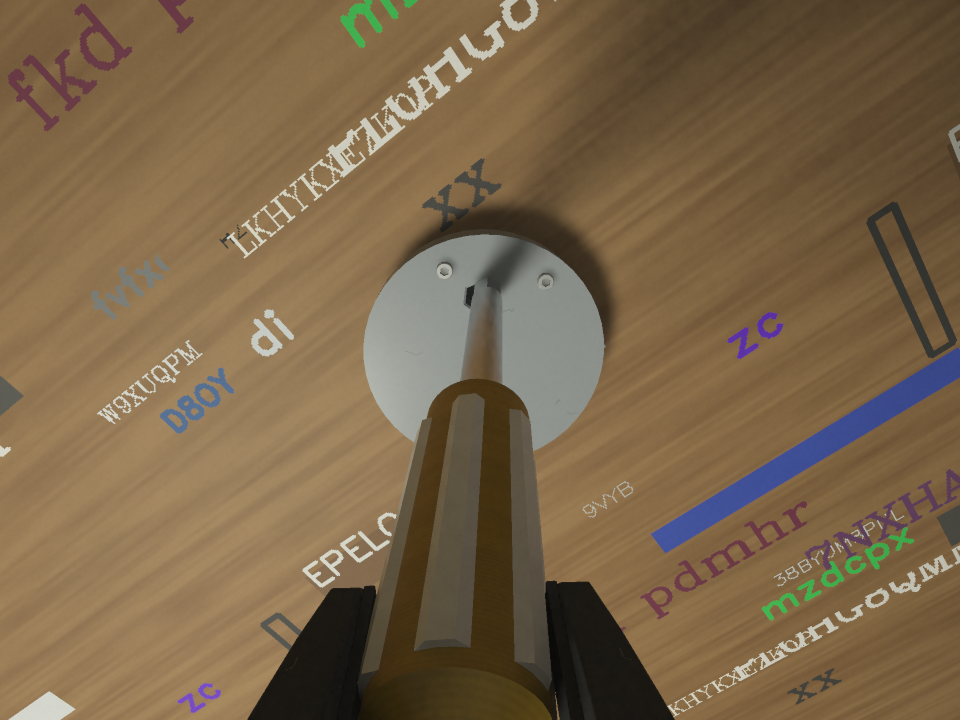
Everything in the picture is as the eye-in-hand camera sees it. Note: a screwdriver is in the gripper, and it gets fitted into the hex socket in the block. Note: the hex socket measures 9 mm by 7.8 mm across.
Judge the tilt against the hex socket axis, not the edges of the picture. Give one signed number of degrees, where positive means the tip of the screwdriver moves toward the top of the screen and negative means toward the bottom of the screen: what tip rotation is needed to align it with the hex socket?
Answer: -5
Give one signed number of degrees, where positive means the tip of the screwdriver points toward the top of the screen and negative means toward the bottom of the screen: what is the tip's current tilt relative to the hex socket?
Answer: 5
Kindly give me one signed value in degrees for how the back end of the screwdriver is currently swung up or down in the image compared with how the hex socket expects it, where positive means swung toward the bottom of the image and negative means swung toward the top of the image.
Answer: +5°
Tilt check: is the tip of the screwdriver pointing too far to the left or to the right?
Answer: right
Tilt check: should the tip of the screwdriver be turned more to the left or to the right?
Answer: left
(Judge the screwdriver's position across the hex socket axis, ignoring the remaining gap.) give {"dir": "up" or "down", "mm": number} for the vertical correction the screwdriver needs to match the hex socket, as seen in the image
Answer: {"dir": "down", "mm": 2.3}
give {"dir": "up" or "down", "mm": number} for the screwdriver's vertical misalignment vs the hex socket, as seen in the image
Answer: {"dir": "up", "mm": 2.3}
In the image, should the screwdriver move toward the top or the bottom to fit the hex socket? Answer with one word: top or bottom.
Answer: bottom
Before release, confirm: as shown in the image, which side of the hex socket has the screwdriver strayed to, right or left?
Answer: Right
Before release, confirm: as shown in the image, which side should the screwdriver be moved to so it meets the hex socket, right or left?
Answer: Left
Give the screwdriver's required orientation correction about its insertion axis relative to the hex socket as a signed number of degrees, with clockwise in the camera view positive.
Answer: 7°
